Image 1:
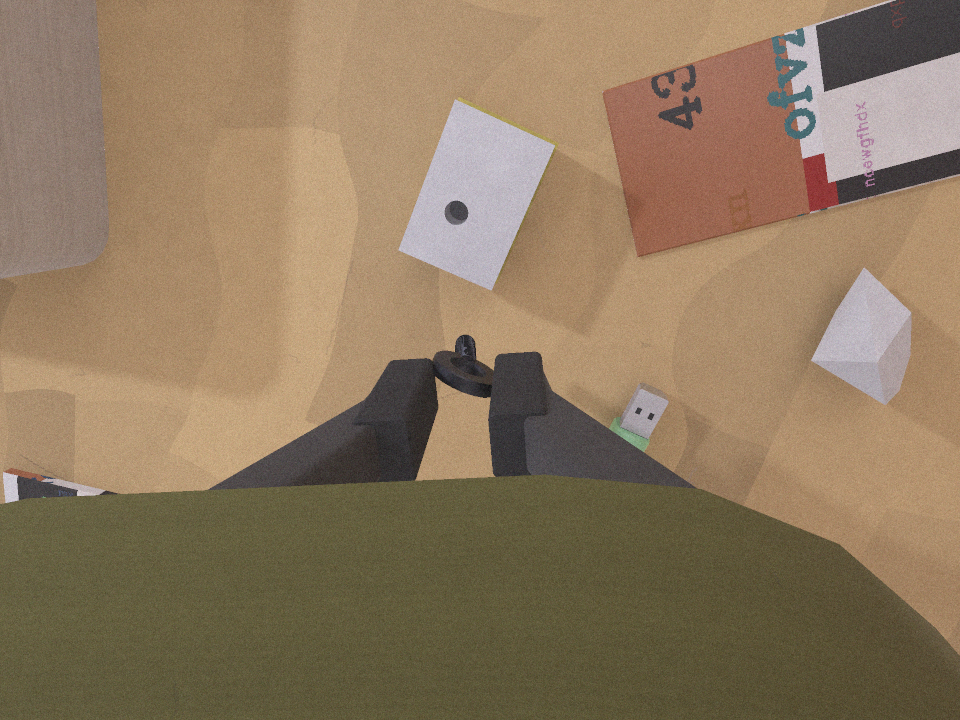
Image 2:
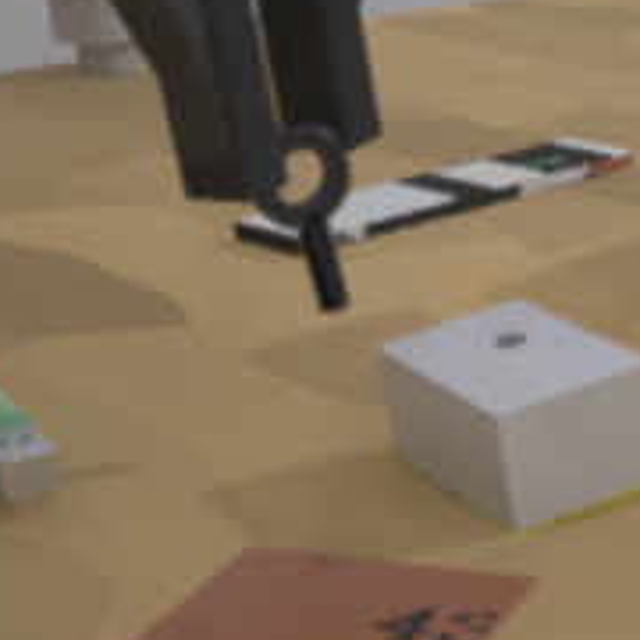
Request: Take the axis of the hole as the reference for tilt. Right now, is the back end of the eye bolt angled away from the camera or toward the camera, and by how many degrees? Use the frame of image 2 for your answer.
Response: Toward the camera, 4 degrees

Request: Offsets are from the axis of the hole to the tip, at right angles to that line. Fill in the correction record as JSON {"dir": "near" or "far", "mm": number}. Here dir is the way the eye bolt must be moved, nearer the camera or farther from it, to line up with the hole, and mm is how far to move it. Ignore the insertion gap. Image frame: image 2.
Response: {"dir": "near", "mm": 19.8}

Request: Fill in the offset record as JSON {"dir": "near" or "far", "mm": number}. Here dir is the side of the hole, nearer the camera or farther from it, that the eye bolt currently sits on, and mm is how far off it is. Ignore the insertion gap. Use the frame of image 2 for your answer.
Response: {"dir": "far", "mm": 19.8}

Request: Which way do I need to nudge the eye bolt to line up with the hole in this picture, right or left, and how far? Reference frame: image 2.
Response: Right, 24.1 mm

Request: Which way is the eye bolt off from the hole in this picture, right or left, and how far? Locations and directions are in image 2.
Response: Left, 24.1 mm

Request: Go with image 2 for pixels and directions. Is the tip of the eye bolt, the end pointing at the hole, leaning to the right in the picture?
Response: Yes

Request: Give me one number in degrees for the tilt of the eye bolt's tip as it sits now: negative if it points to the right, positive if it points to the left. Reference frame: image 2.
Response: -3°

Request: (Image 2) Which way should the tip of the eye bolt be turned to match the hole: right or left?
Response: Left
